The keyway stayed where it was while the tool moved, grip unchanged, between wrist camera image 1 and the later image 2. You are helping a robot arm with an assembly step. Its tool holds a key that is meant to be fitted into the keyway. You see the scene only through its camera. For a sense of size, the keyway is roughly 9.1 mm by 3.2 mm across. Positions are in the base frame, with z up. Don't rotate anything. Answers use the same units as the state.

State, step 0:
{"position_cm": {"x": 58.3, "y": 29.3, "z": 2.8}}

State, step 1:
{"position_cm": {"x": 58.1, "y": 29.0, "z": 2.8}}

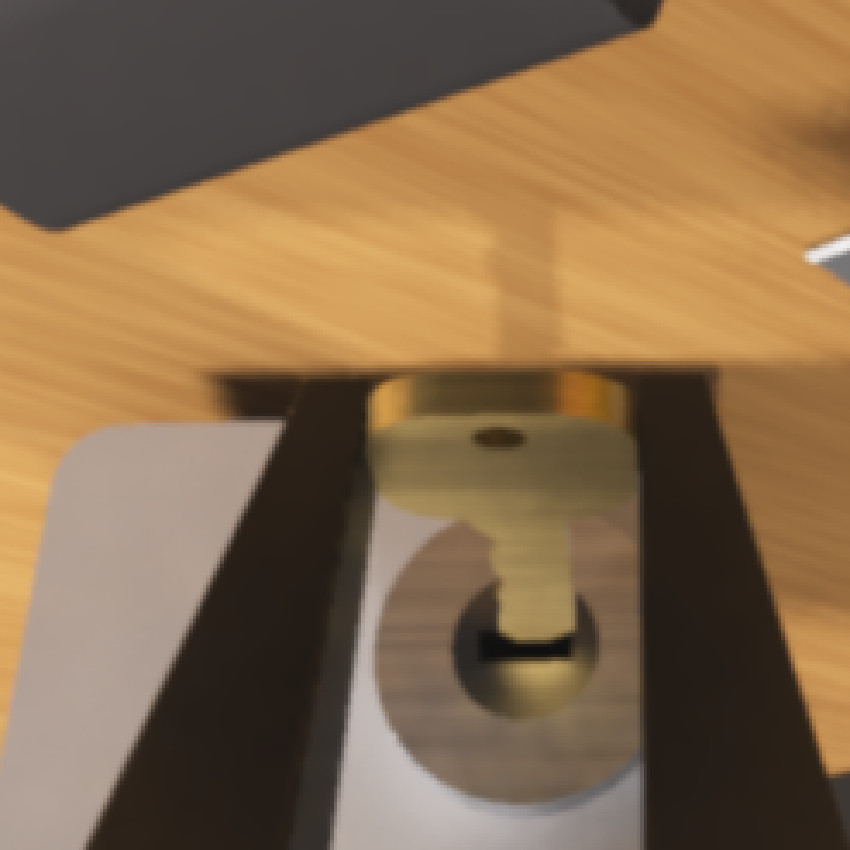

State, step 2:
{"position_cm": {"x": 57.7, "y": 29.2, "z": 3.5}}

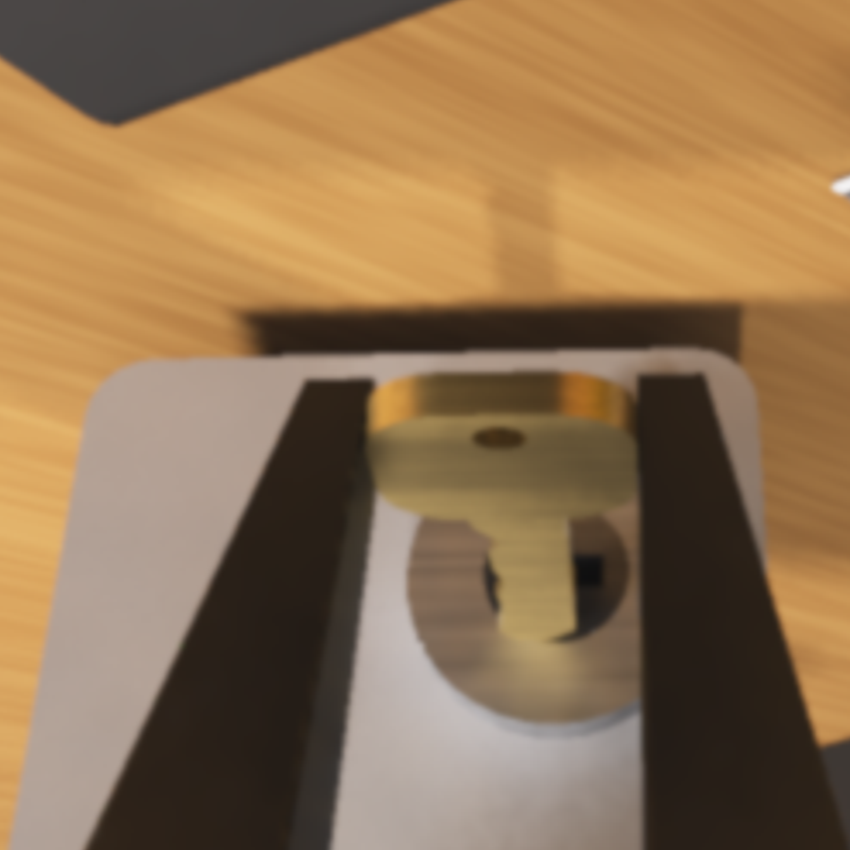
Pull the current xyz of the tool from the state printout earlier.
{"x": 57.7, "y": 29.2, "z": 3.5}
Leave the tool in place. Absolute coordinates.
{"x": 57.7, "y": 29.2, "z": 3.5}
